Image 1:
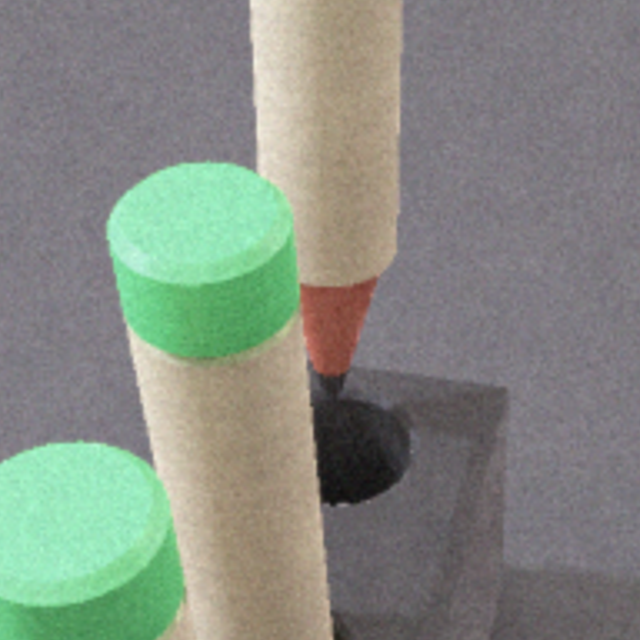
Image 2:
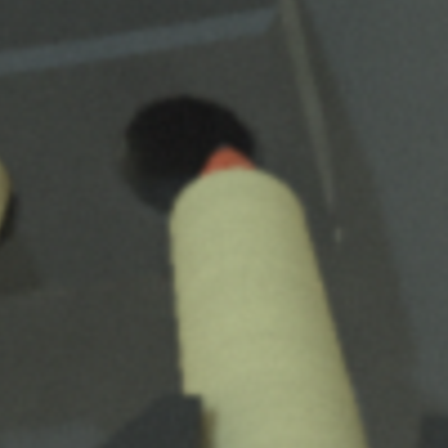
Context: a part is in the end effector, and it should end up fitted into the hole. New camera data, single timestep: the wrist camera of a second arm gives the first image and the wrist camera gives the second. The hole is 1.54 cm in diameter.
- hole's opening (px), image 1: (338, 445)
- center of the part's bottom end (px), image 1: (332, 399)
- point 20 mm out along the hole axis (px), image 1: (327, 299)
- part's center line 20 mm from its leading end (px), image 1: (329, 239)
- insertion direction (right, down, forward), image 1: [0.03, 0.62, 0.78]
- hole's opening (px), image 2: (188, 162)
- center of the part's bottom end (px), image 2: (224, 148)
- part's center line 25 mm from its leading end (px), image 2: (242, 253)
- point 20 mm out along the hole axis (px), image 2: (179, 242)
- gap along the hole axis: 2.0 mm
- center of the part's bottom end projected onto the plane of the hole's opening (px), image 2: (225, 141)
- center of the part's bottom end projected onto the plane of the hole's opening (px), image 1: (333, 412)
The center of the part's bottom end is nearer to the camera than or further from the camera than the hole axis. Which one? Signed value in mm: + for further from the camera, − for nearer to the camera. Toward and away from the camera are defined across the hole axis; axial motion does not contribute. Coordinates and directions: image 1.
4.9
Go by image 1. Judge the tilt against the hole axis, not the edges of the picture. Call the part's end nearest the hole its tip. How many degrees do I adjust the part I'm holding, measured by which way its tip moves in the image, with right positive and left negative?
3°
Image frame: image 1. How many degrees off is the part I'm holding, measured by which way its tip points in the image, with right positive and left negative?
-3°
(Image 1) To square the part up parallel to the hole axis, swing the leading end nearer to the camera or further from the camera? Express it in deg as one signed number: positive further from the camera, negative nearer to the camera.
4
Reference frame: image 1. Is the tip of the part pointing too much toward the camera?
Yes
